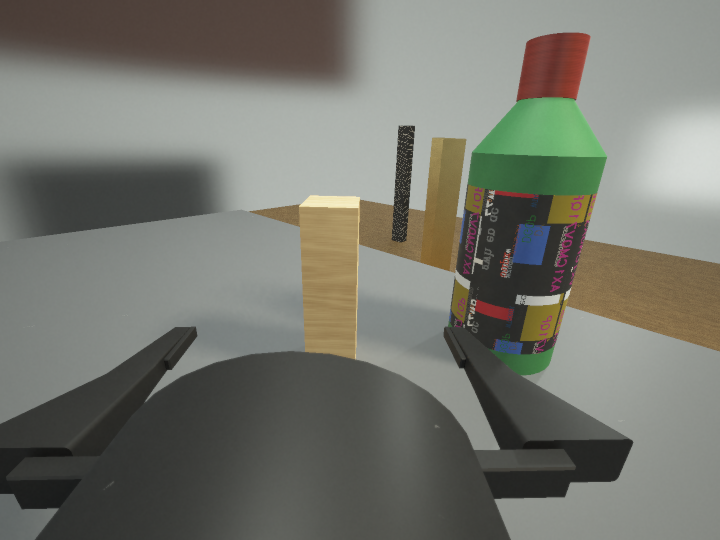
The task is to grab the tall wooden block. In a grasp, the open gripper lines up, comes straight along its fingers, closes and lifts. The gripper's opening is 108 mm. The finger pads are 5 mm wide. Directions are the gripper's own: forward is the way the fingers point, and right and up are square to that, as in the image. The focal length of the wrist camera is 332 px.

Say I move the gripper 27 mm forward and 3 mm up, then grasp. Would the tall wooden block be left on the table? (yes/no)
yes
